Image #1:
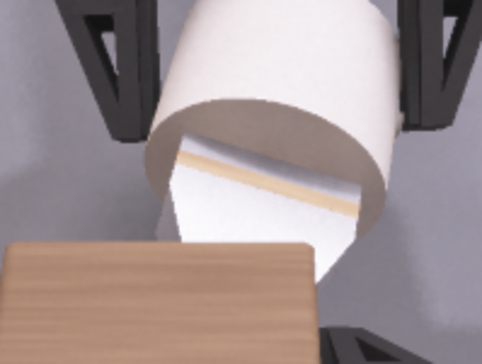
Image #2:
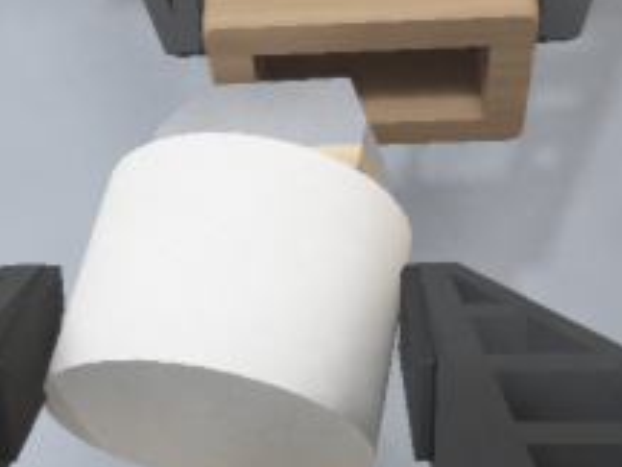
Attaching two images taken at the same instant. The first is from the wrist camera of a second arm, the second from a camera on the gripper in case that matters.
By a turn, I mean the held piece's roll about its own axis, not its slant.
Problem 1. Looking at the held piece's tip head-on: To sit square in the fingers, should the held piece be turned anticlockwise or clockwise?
anticlockwise
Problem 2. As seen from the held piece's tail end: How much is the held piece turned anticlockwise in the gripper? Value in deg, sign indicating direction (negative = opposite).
17
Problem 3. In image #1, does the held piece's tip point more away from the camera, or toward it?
toward
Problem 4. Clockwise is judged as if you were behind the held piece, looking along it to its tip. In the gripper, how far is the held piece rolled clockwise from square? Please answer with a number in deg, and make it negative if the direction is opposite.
-17
